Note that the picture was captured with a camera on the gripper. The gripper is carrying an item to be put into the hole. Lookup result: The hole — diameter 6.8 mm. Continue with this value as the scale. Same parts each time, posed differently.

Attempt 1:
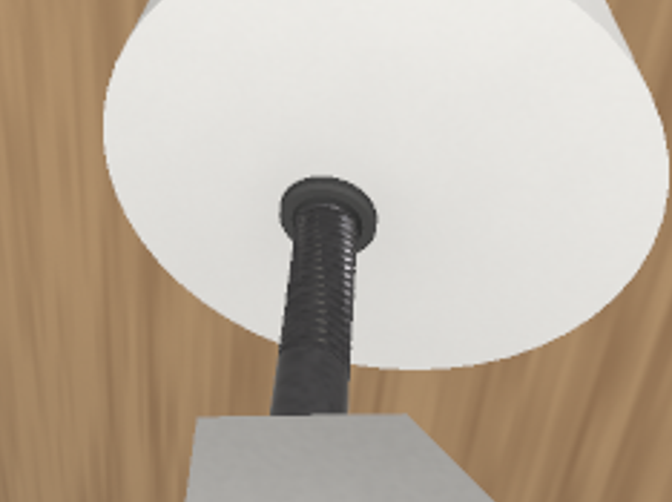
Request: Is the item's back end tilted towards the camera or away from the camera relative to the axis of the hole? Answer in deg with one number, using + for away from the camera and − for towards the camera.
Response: 0

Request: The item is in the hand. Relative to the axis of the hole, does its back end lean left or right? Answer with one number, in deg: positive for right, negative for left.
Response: 0

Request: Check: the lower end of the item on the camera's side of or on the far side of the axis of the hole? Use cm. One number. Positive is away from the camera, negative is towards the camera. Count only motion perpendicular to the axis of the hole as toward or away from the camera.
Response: 0.0

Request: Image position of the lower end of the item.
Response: [326, 224]

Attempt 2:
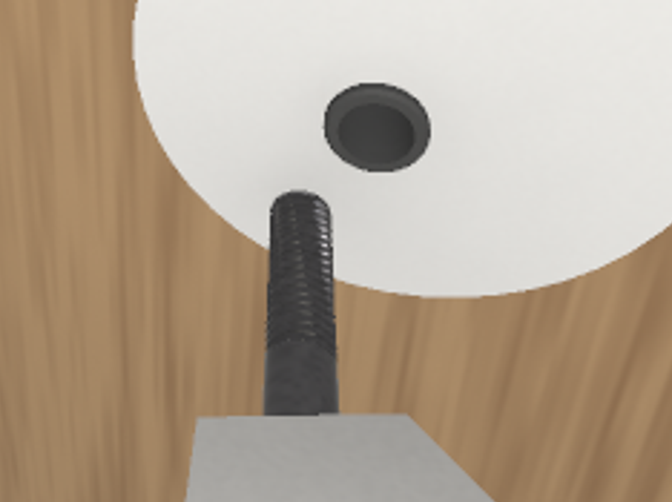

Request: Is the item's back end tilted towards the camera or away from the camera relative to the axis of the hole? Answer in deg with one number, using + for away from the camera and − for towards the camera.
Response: 2

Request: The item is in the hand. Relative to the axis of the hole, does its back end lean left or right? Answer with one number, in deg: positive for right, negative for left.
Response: 5

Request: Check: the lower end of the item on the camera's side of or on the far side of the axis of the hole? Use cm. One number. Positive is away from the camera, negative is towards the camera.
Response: 1.0

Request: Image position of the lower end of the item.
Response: [300, 211]
